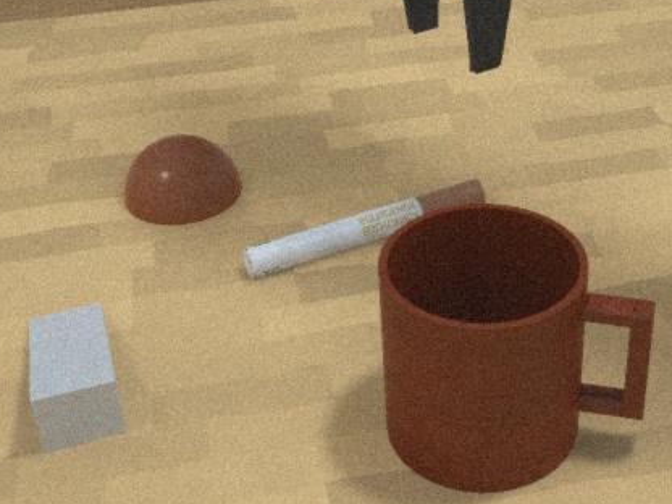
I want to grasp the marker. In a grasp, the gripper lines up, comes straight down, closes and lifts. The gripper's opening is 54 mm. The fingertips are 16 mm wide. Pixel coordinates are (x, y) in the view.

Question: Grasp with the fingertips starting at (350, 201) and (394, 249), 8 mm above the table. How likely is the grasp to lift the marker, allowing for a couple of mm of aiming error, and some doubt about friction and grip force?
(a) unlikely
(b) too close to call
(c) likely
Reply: c
